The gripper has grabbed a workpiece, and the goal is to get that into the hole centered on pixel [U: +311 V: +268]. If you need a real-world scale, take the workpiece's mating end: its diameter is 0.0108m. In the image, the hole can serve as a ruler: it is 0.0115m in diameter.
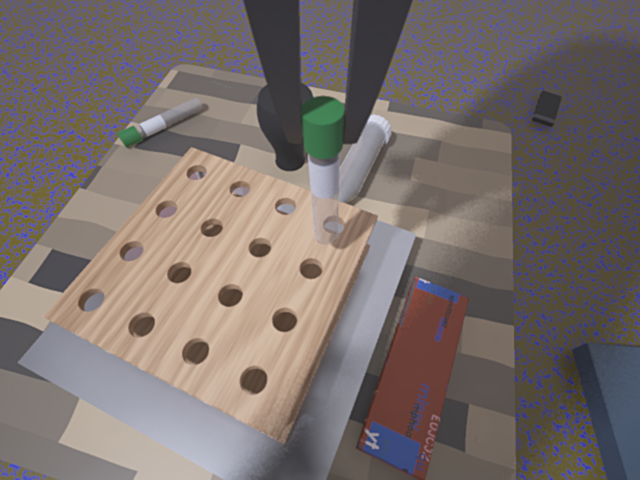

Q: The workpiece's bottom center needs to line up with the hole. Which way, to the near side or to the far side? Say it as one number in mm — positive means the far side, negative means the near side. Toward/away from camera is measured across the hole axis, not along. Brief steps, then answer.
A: Bottom at (326, 235), hole at (311, 268)
Gap along the axis ≈ 15.1 mm
Pushed straight in, it lands at (325, 251)
Its miss has a component of 17.2 px to the far side
Scale that way ≈ 1.8 px/mm
Offset = 17.2 / 1.8 = 9.6 mm
=> -9.6
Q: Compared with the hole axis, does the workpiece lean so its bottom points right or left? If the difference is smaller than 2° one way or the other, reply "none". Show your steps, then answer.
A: Bottom at (326, 235)
50 mm back along its center line: (323, 159)
If it were straight, that would be at (331, 159)
The difference has a component of 7.1 px left
At about 2.88 px/mm, that's 7.1 / 2.88 = 2.5 mm
Its top leans asin(2.5 / 50) = 3° that way, so its bottom points right
=> right
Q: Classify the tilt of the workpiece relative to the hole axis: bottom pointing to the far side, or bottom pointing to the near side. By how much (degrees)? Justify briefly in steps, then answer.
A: If it were straight, the workpiece would be seen about 32° from end-on
It's seen about 32° from end-on
Its top leans 32 - 32 = 0°
=> 0°
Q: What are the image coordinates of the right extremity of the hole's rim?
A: (322, 268)
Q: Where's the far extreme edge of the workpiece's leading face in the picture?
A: (326, 226)
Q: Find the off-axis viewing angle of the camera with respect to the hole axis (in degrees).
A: 27
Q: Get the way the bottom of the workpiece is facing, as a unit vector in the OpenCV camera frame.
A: [0.03, 0.52, 0.86]
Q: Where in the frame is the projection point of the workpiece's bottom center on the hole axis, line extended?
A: (311, 253)
